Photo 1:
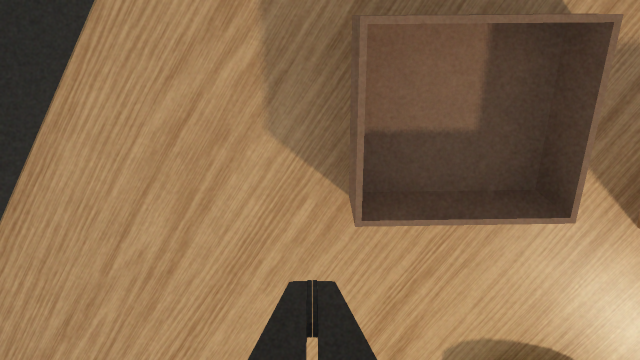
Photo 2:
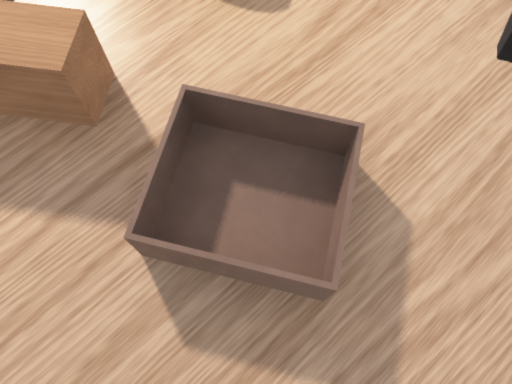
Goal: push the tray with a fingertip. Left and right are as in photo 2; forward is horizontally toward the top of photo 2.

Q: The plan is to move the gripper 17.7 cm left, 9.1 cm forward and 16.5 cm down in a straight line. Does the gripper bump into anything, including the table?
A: Yes.
